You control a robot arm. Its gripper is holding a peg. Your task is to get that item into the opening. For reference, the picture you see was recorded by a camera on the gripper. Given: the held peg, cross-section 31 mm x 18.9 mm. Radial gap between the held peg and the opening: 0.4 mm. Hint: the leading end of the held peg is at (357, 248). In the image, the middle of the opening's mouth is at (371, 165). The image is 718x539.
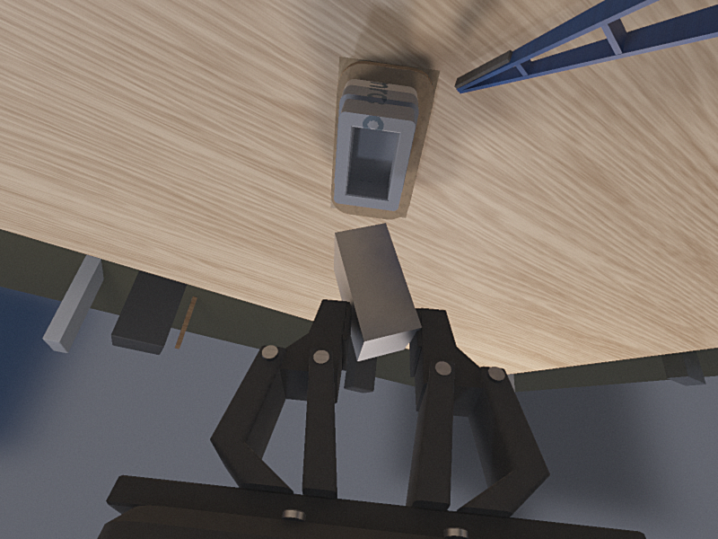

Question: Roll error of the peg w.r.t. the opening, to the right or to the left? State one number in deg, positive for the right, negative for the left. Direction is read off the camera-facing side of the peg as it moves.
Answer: -4
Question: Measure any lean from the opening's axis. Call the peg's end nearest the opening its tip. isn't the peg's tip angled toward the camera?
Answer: yes
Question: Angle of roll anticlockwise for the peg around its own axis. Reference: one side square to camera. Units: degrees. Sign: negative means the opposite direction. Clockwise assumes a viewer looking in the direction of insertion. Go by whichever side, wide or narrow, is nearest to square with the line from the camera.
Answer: -12
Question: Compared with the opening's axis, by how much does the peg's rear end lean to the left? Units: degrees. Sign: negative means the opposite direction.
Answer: -22
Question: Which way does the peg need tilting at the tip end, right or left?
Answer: Right
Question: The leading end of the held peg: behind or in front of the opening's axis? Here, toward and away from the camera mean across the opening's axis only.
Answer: behind
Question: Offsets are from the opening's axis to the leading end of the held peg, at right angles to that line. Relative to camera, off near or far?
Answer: Far
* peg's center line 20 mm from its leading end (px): (371, 294)
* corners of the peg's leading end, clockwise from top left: (334, 232), (385, 222), (376, 261), (333, 269)
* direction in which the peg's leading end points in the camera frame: [-0.26, -0.88, 0.39]
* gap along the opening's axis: 39.0 mm
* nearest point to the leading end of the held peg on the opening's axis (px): (364, 215)
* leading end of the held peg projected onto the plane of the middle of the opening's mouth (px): (364, 196)
